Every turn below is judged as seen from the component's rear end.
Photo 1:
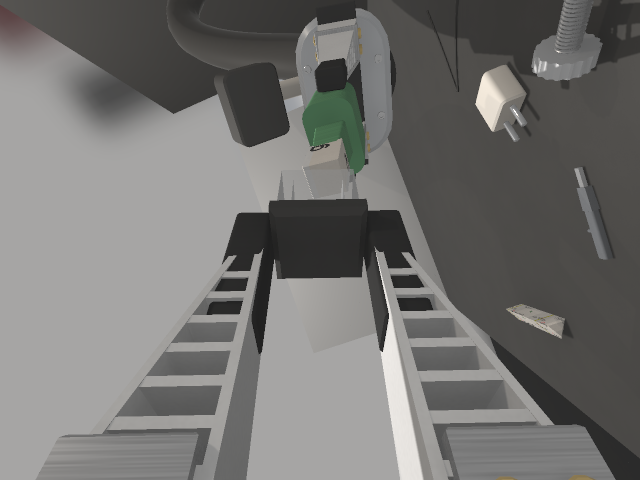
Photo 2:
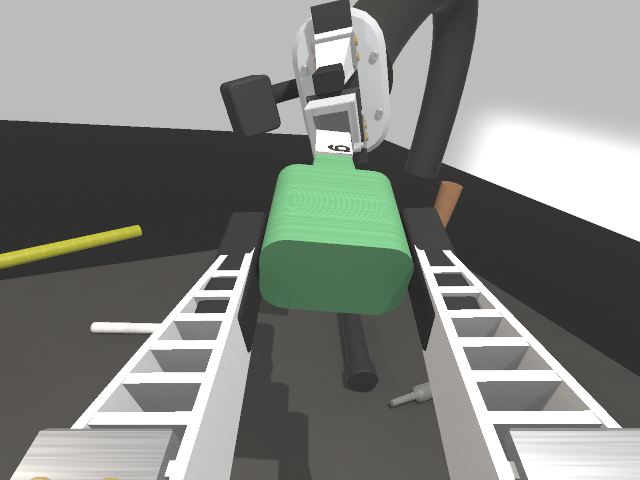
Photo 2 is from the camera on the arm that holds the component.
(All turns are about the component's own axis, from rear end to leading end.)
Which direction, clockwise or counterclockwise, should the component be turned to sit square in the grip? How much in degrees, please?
Counterclockwise, 8 degrees
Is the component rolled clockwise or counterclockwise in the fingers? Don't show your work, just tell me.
Clockwise
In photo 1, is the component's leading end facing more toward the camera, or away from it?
Toward
